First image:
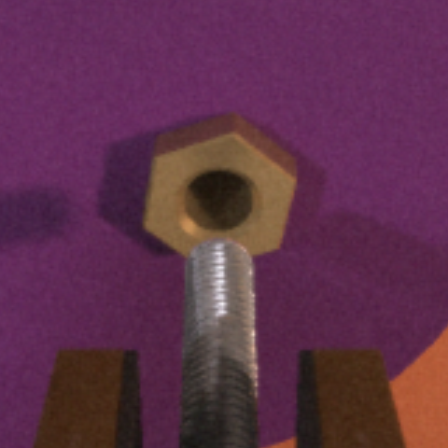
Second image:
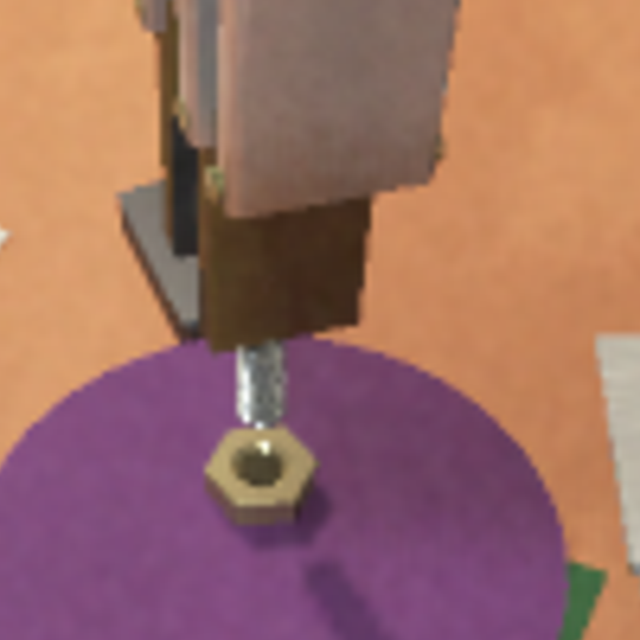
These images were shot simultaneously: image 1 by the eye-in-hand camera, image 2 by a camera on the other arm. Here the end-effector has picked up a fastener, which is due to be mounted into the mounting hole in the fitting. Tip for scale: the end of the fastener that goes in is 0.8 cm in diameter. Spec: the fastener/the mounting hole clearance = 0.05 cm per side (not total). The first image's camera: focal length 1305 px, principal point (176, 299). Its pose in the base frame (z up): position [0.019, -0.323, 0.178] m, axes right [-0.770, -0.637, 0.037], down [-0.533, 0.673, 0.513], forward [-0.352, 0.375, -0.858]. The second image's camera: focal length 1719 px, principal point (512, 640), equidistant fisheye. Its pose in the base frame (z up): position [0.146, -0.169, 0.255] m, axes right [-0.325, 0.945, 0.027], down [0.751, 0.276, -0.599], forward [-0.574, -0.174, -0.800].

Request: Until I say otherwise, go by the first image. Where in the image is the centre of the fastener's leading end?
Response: (219, 264)

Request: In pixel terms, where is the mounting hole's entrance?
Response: (218, 205)

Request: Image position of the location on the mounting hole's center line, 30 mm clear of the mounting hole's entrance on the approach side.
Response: (218, 351)

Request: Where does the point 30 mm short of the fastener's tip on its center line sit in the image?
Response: (219, 434)

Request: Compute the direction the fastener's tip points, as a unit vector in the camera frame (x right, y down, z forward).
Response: [0.03, -0.58, 0.82]

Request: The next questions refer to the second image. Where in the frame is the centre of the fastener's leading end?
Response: (261, 413)

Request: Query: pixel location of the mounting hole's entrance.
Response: (261, 464)

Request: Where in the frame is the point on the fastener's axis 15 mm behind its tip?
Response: (262, 352)

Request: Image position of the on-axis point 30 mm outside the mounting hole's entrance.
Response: (262, 346)

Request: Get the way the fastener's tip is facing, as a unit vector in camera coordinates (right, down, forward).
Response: [-0.12, 0.57, 0.81]

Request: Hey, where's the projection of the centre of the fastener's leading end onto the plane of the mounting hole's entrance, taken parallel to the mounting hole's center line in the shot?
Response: (260, 464)

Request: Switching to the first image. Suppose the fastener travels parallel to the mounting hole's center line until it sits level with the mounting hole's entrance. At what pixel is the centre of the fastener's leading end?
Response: (219, 204)
